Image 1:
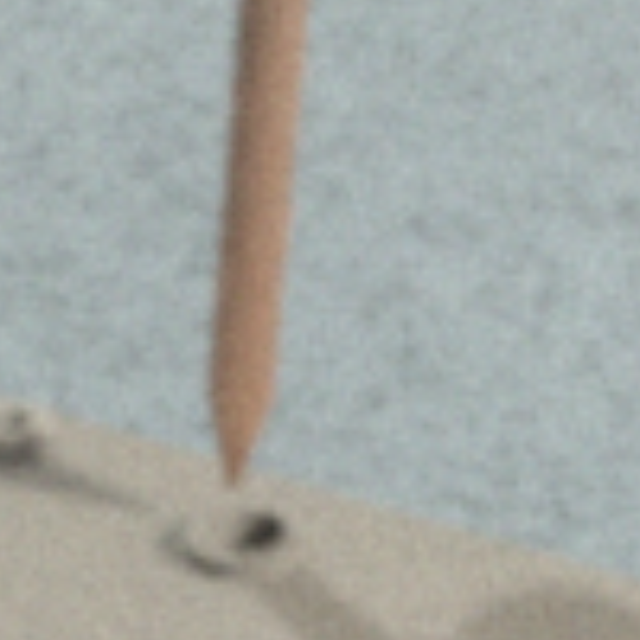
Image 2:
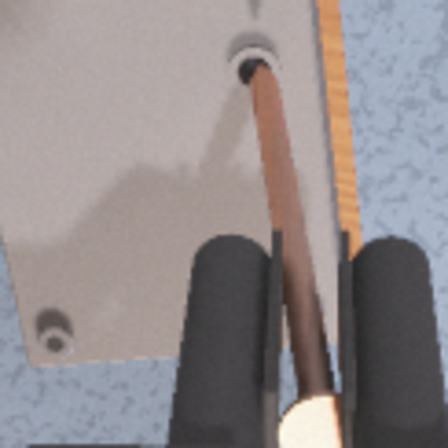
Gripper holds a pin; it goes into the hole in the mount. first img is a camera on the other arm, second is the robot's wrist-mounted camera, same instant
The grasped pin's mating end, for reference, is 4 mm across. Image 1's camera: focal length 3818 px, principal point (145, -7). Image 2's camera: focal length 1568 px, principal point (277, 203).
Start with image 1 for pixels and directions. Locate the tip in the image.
(232, 488)
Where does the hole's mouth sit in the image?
(245, 531)
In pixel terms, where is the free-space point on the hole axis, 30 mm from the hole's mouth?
(215, 59)
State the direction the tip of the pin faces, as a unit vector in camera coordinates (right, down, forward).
[-0.07, 0.94, 0.33]
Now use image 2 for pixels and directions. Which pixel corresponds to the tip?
(261, 65)
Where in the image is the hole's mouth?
(254, 72)
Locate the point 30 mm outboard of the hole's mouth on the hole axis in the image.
(245, 165)
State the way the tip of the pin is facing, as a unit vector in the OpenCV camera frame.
[-0.09, -0.53, 0.84]
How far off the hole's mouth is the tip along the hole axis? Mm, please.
1.8 mm
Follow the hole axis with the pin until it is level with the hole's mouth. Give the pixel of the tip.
(261, 60)
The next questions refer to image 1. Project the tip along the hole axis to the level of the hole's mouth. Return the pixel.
(233, 515)
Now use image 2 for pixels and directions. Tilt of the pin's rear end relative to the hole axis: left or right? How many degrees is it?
7° right
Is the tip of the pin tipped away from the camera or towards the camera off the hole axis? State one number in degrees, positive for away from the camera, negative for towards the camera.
-4
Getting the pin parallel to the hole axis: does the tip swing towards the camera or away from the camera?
away
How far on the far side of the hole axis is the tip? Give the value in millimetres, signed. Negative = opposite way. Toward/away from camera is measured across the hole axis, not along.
-1.9
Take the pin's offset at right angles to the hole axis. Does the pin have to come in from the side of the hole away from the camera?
No
